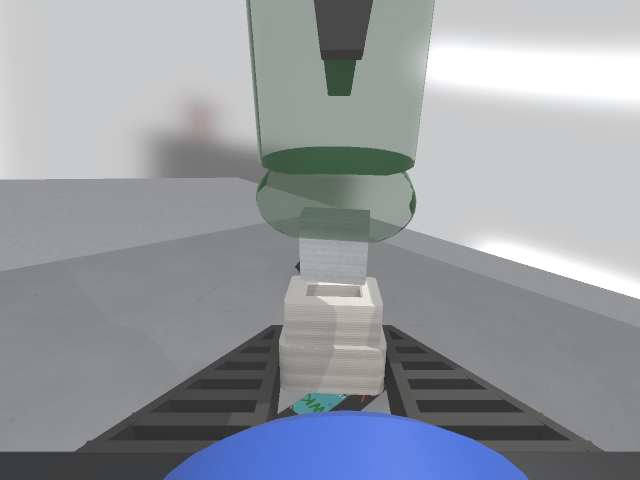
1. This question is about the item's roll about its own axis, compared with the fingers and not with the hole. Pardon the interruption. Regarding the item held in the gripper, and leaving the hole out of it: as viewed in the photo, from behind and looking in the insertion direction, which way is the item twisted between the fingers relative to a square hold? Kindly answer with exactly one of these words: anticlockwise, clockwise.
clockwise
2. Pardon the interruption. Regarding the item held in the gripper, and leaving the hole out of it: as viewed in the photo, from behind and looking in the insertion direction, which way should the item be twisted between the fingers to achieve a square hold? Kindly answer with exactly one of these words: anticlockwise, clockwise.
anticlockwise
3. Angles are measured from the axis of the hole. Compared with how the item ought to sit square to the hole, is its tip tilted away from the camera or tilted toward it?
Away from the camera
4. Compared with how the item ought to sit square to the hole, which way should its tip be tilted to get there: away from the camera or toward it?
Toward it
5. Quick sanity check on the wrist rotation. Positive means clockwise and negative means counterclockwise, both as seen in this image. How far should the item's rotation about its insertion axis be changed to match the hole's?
-6°
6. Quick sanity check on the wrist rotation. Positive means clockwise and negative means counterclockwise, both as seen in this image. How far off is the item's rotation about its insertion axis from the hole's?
6°
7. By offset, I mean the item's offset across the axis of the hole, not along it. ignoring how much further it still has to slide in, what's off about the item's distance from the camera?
it's too close
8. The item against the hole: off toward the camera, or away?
toward the camera
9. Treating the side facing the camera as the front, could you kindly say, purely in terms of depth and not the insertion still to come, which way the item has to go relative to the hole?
Toward the back
